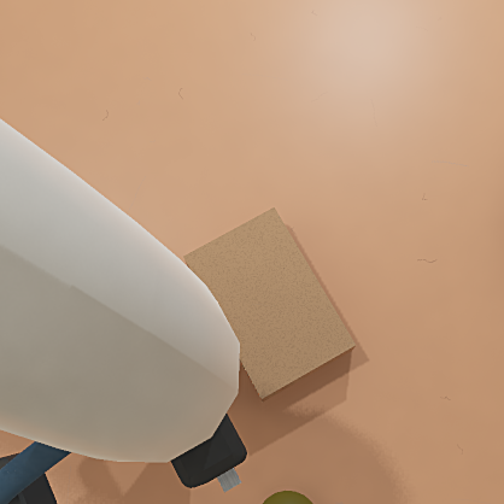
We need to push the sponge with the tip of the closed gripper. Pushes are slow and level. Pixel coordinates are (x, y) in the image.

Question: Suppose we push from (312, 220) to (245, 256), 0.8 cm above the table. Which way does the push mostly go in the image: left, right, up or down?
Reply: left

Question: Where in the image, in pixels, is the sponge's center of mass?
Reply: (268, 304)

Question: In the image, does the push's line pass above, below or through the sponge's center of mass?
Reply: Above it

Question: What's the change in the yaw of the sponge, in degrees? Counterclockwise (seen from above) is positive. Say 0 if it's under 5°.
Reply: 26
